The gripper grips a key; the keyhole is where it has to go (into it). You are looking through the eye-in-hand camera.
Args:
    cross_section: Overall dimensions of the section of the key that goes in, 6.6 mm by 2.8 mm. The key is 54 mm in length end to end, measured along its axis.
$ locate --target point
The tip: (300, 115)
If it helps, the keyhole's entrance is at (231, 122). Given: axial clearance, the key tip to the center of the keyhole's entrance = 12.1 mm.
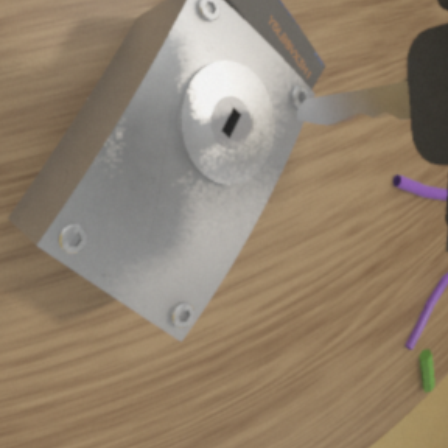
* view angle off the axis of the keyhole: 37.0 degrees
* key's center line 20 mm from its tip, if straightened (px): (366, 110)
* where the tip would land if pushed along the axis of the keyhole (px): (268, 118)

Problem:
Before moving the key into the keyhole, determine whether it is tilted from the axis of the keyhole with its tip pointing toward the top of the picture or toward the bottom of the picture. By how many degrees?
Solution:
1.9 degrees down

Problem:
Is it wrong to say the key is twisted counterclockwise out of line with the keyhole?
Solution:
No

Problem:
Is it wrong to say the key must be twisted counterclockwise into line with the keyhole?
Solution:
Yes

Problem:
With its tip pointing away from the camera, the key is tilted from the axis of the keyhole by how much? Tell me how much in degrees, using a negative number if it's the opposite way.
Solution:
-1.0

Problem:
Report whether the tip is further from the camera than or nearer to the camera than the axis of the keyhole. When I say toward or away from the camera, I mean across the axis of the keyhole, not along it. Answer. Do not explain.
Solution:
further

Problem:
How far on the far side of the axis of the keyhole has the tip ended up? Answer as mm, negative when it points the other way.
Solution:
12.3
